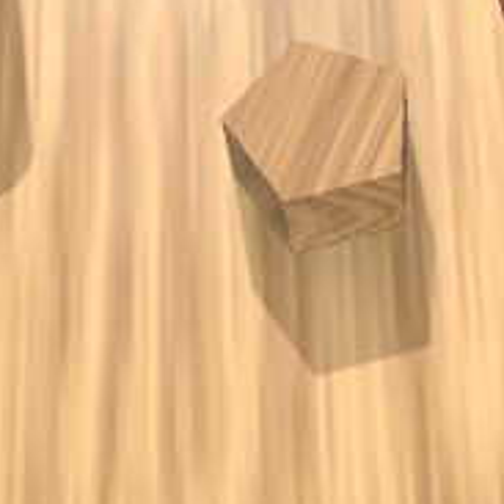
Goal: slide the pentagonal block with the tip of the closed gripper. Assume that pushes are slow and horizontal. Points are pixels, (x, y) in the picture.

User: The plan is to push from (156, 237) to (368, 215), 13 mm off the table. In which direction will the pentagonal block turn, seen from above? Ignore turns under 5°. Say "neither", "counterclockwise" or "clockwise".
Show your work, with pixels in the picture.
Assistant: In the picture, it goes mostly right.
The center of mass is at (325, 148). Projected to the push's height, it's at (324, 144).
The push's line passes below the center of mass.
Pushing right, below the center of mass, turns it counterclockwise.
Answer: counterclockwise
